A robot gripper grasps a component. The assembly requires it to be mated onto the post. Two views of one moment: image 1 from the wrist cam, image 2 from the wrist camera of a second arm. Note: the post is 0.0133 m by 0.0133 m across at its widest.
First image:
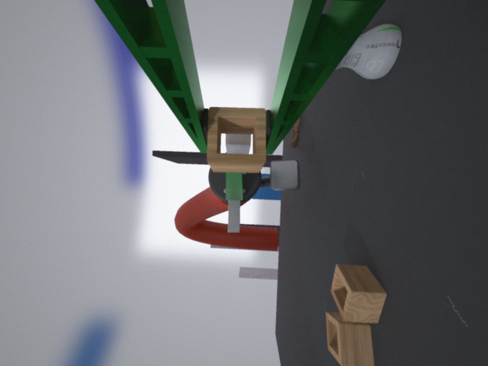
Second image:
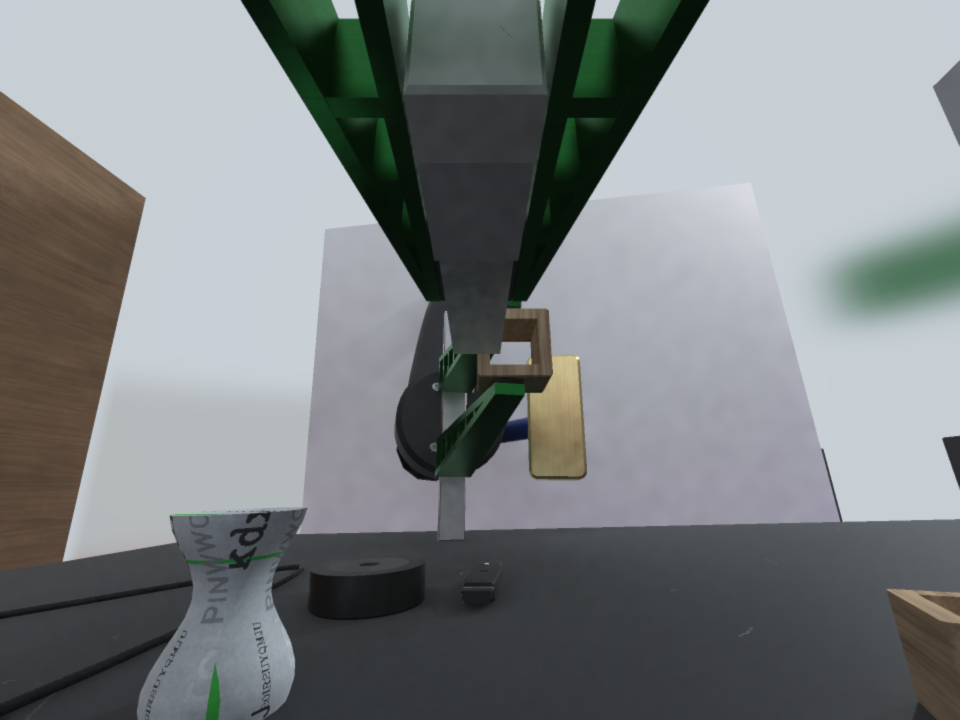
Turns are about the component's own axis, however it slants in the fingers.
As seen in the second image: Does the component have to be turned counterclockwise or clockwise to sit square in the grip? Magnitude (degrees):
0°
